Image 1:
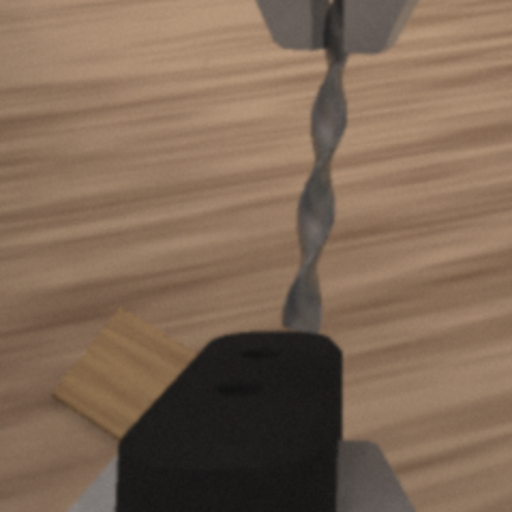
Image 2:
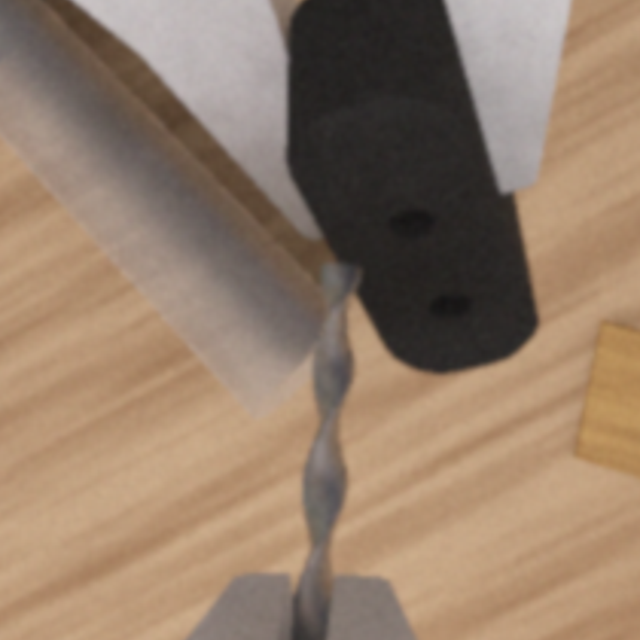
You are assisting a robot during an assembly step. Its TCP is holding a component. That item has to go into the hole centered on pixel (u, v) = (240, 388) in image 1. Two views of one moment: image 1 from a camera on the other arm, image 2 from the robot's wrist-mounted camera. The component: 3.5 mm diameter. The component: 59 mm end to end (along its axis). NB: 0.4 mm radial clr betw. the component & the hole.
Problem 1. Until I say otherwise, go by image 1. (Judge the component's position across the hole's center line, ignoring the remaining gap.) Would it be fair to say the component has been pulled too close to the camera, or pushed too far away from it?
pulled
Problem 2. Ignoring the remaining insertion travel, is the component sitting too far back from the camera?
No.
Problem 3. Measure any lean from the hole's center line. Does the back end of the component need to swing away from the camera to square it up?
No
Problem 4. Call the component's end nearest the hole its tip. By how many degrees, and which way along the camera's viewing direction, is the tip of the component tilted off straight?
6° toward the camera
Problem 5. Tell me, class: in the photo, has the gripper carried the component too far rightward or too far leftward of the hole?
It has carried it too far rightward.
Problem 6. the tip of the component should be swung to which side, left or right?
right
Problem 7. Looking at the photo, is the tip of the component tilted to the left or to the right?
To the left.
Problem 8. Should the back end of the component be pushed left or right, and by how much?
Left, 9°
